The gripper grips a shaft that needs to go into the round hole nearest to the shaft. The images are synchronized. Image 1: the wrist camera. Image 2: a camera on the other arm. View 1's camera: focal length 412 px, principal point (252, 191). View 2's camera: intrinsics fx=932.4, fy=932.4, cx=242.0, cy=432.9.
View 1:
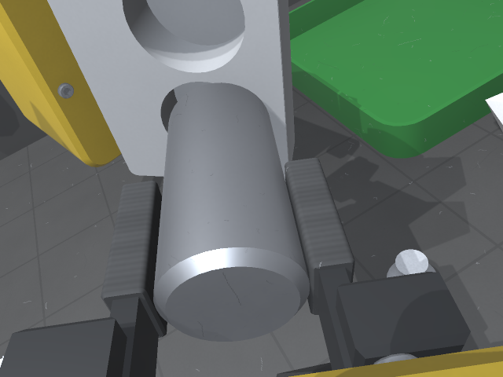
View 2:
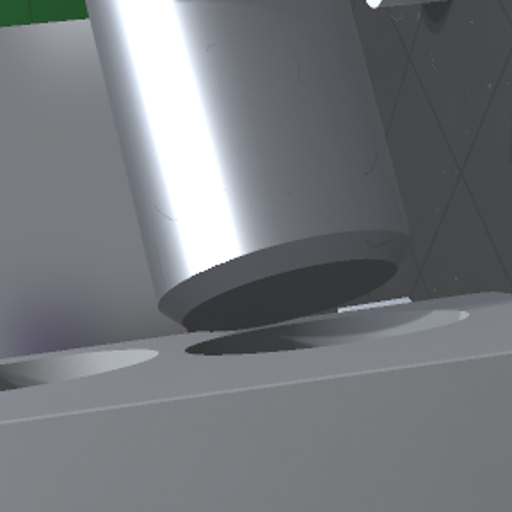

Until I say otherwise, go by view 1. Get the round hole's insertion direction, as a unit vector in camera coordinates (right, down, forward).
[0.16, -0.76, 0.63]
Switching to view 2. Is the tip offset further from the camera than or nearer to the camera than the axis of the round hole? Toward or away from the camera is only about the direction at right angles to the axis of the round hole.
Further
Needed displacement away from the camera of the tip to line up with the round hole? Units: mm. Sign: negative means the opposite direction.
-4
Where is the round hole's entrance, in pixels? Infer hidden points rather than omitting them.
(324, 330)
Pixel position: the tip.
(289, 298)
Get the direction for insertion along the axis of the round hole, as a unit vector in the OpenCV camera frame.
[0.13, 0.97, 0.19]
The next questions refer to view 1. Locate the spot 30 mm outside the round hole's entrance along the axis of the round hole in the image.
(179, 210)
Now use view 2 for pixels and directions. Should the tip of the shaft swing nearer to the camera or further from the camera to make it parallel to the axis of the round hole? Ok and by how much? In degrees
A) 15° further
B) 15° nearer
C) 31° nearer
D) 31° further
A
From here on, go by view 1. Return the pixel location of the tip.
(219, 124)
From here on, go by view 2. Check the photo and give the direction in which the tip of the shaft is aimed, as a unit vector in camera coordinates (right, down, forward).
[0.23, 0.97, -0.09]
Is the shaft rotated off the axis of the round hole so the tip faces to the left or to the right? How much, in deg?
Right, 7°
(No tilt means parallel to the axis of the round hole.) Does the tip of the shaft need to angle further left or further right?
Further left
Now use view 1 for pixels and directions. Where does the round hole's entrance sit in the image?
(209, 124)
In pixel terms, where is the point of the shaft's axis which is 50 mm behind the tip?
(232, 285)
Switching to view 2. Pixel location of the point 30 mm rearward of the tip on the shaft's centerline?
(220, 20)
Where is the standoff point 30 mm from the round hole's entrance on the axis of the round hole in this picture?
(285, 1)
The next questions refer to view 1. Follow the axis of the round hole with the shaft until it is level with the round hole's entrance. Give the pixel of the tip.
(222, 116)
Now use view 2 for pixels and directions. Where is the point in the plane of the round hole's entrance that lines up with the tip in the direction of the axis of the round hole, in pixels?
(293, 331)
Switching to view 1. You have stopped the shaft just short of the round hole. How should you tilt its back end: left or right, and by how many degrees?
Left, 12°
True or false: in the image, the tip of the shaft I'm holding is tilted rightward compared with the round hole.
False
